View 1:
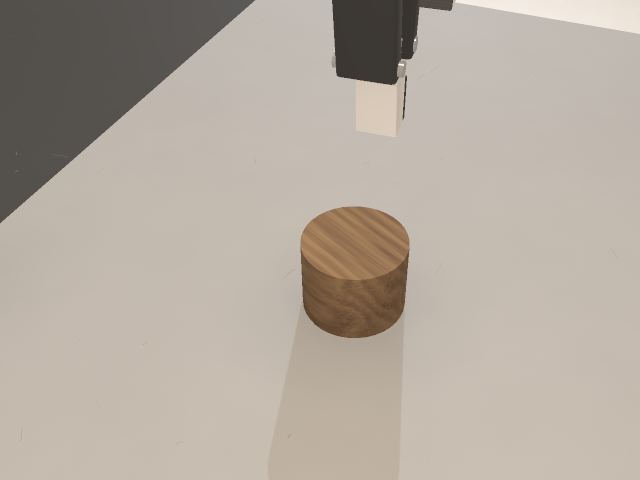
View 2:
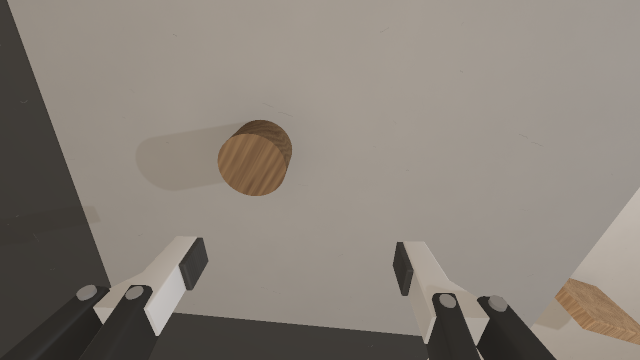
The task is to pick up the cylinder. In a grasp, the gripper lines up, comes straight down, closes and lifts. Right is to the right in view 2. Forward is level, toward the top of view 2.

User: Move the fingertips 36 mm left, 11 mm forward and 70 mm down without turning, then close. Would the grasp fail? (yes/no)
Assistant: no

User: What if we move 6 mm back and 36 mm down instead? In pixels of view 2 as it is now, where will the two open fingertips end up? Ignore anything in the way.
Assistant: (234, 212) and (377, 215)

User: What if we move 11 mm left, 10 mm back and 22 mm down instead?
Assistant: (207, 233) and (361, 236)
